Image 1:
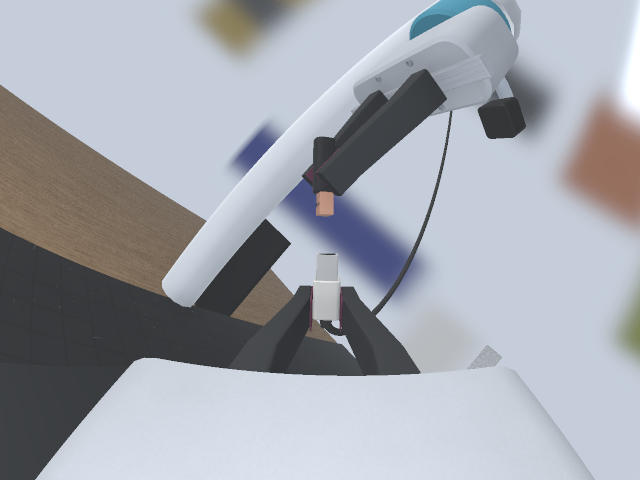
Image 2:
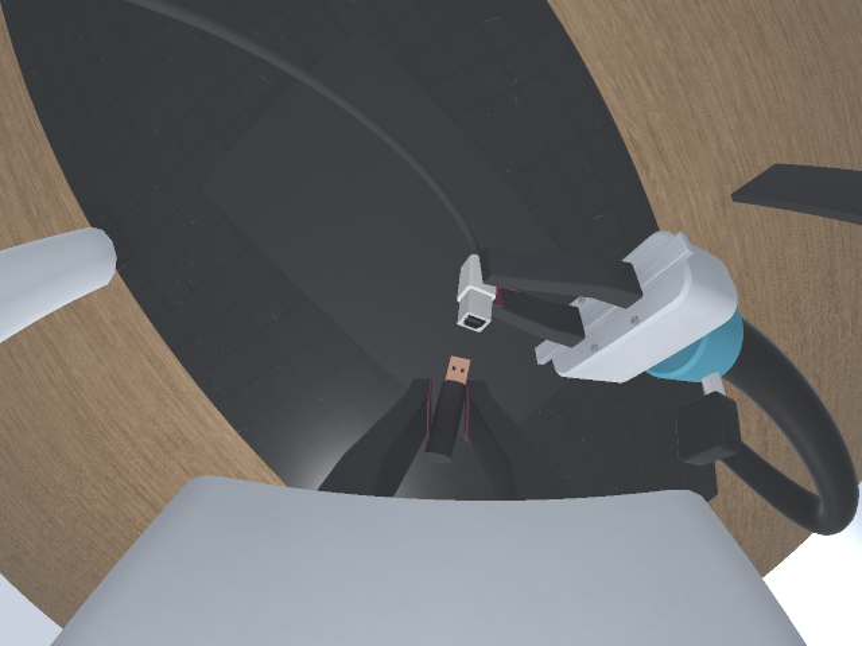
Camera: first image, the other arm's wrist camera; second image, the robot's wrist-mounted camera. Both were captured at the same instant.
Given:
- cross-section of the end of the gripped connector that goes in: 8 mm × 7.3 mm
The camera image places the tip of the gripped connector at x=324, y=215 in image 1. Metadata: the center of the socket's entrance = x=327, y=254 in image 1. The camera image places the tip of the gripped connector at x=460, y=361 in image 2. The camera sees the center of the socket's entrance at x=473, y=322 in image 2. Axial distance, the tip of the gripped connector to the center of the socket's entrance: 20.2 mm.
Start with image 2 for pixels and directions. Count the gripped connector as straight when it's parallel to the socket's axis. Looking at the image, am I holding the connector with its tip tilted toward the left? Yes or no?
No

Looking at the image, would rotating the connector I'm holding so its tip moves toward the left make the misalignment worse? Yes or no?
No

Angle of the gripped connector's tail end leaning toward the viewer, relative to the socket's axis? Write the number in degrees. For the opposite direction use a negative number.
1

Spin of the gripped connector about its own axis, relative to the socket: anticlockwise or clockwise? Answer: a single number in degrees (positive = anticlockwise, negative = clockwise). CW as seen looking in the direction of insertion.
21

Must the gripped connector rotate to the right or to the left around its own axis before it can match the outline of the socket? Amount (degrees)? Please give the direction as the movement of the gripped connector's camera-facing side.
21° right

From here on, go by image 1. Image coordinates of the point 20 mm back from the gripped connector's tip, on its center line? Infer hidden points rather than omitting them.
x=324, y=178

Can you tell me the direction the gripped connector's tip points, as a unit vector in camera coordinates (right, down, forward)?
[0.00, 1.00, -0.05]

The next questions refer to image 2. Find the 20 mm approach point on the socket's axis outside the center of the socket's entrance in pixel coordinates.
x=469, y=362

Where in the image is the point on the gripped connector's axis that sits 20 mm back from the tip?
x=450, y=404

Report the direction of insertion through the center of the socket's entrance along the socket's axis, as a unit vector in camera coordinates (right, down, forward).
[0.14, -0.82, 0.56]

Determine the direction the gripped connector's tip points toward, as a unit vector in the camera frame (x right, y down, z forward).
[0.23, -0.79, 0.56]

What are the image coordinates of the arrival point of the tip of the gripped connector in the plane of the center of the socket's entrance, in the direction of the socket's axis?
x=464, y=322

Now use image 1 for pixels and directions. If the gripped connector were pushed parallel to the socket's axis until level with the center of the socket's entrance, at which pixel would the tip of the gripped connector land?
x=323, y=253

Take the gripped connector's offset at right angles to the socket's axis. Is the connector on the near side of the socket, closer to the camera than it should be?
No
